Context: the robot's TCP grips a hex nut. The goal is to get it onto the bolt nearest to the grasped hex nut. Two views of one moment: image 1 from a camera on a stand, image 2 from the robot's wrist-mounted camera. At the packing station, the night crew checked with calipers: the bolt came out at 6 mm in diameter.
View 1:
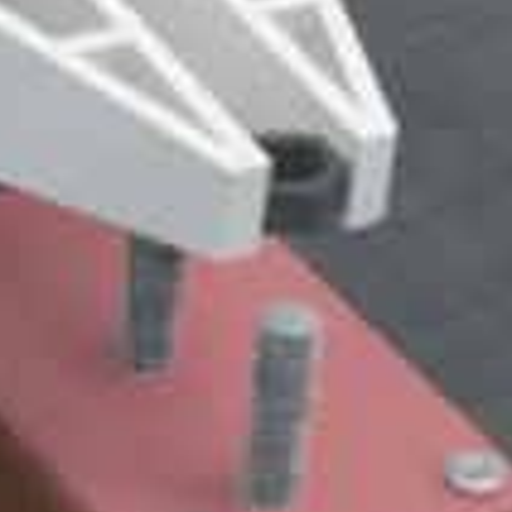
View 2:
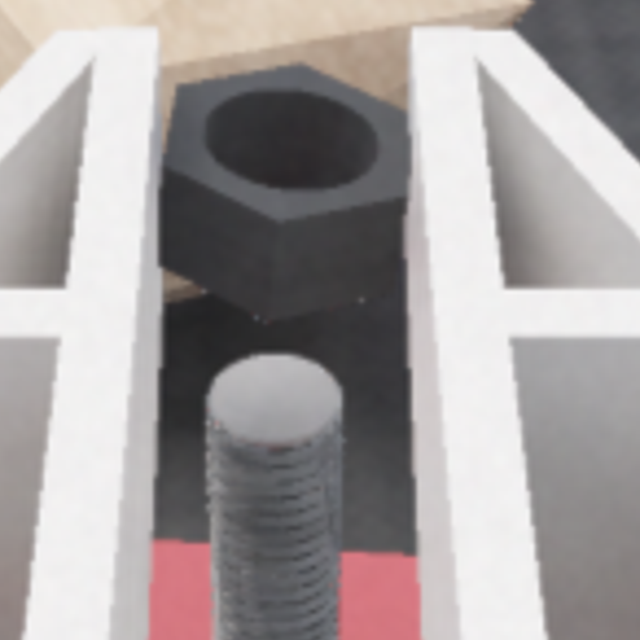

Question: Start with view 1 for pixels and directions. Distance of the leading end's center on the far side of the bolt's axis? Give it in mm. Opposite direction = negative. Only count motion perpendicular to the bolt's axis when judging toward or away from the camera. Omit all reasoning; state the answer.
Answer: 2

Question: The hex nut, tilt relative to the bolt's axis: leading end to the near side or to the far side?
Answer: far side

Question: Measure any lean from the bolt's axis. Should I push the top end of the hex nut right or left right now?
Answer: Right

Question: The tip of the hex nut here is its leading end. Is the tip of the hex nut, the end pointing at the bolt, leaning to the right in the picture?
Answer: Yes

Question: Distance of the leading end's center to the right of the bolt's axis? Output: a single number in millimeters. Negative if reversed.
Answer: -2

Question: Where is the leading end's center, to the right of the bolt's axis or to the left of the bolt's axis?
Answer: left
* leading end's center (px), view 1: (286, 207)
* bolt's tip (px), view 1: (290, 316)
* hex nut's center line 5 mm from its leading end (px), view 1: (289, 162)
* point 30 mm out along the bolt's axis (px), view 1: (325, 29)
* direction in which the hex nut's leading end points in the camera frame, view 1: [-0.03, 0.83, 0.56]
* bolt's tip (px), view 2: (275, 396)
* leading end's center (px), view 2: (278, 243)
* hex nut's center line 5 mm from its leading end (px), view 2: (290, 141)
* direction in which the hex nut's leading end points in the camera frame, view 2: [-0.10, 0.79, 0.60]
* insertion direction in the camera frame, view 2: [0.00, 0.77, 0.64]
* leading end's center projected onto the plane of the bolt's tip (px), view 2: (278, 434)
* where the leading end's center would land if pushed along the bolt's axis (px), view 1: (275, 304)

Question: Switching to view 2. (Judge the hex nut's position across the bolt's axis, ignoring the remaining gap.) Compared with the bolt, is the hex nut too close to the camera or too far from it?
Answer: Too close
